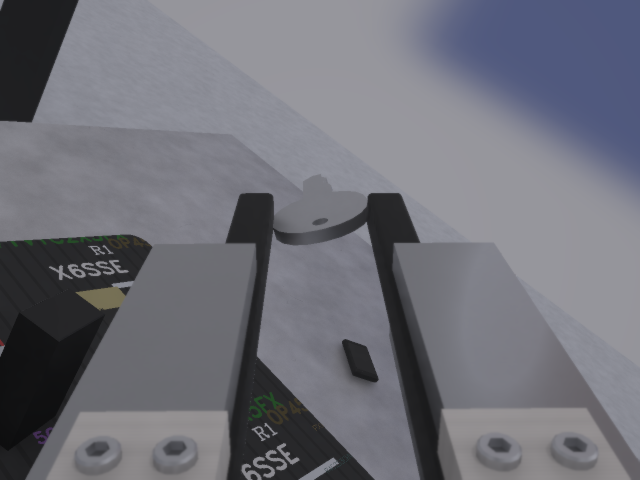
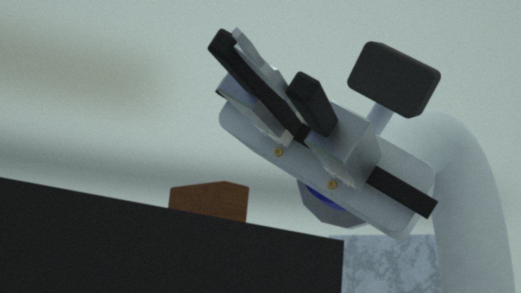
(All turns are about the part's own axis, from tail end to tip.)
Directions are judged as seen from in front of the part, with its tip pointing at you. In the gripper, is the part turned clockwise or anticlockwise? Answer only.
clockwise

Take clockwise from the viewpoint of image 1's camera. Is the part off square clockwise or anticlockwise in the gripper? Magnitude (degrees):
13° anticlockwise
